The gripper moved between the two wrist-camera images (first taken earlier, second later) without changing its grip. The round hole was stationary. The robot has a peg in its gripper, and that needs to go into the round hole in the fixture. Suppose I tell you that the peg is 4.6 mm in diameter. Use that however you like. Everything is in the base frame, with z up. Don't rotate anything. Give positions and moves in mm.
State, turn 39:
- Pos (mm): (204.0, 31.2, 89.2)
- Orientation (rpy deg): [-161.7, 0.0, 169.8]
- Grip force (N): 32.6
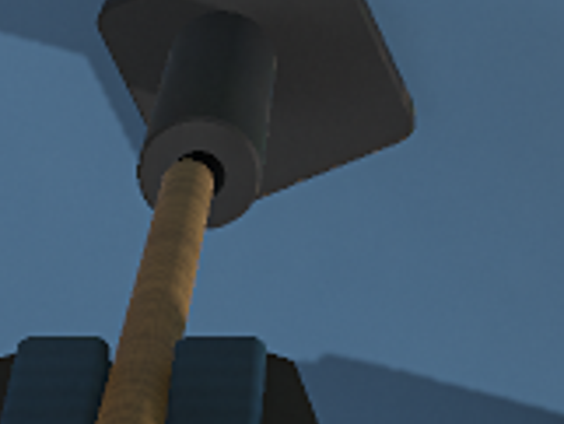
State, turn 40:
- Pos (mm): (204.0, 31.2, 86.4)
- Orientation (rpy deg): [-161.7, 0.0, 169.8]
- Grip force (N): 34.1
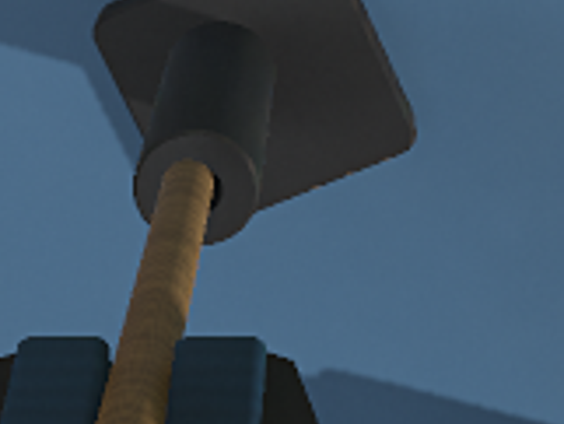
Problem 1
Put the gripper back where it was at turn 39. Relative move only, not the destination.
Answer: (0.0, 0.0, 2.8)
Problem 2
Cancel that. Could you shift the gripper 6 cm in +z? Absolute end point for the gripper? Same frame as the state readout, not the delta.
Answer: (204.0, 31.2, 146.4)
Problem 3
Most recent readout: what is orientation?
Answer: [-161.7, 0.0, 169.8]
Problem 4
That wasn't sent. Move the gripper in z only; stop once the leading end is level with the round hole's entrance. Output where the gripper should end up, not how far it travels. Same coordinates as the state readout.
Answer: (204.0, 31.2, 79.4)
